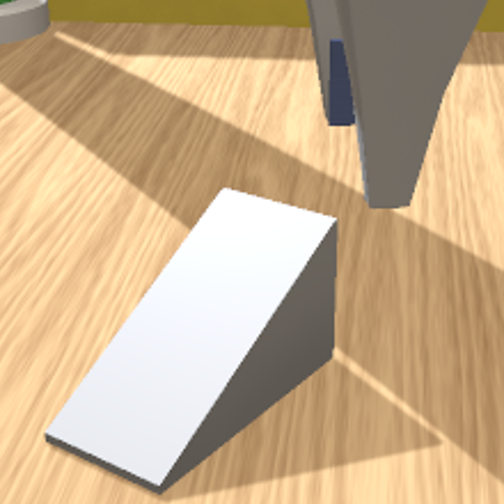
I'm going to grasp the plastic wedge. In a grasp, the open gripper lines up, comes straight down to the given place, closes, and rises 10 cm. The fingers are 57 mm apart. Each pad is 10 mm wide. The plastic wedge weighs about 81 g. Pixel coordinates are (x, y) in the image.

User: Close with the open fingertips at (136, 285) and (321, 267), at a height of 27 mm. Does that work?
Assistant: No.
